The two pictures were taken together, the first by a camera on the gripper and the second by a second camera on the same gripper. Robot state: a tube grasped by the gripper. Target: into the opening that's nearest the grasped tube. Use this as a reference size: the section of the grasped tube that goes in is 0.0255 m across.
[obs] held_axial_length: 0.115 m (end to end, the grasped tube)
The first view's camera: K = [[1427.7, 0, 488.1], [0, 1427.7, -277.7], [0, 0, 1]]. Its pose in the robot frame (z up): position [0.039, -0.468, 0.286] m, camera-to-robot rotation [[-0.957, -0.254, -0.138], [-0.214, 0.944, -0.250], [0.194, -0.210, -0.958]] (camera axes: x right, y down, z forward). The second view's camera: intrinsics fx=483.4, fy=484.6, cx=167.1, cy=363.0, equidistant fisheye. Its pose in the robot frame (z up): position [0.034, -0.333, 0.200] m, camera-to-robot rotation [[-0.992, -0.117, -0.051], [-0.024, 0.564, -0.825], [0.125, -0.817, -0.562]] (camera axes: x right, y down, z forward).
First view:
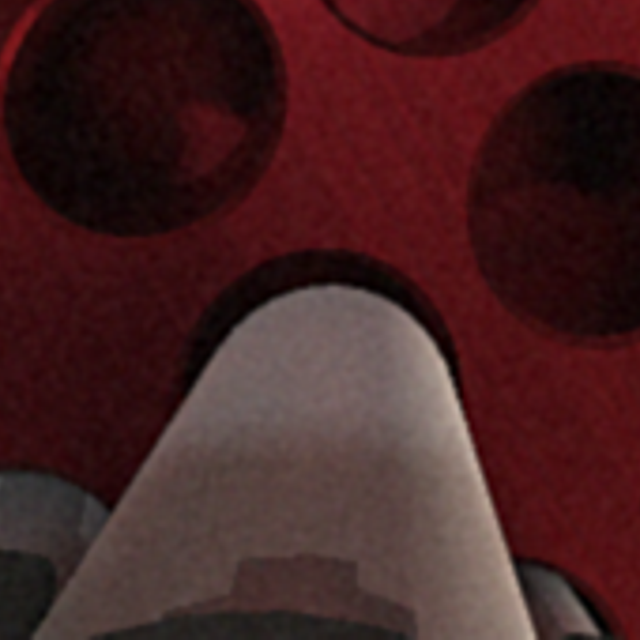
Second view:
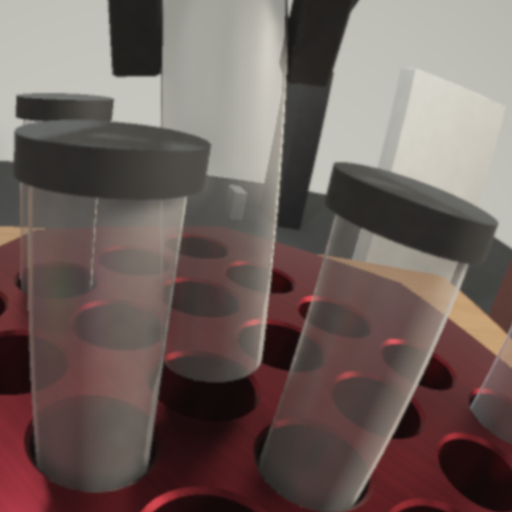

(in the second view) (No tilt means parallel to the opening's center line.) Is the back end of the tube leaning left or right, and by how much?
Left, 7°
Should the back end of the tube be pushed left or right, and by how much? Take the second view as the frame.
Right, 7°
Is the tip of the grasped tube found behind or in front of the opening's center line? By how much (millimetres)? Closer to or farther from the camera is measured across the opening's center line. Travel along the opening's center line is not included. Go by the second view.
0.0 mm
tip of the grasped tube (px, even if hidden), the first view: (325, 424)
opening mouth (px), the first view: (317, 403)
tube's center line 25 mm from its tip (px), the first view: (317, 487)
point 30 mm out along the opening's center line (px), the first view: (346, 492)
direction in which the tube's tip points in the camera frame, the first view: [-0.08, 0.27, 0.96]
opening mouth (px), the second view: (204, 382)
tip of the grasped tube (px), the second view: (210, 356)
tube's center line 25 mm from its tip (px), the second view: (216, 263)
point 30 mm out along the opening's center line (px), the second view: (226, 279)
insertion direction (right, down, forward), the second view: [-0.13, 0.82, 0.56]
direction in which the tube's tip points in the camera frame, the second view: [-0.01, 0.84, 0.54]
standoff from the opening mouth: 8.5 mm
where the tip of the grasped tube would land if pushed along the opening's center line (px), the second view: (205, 382)
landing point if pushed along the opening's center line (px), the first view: (318, 403)
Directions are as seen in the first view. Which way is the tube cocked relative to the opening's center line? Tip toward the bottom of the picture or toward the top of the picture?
down
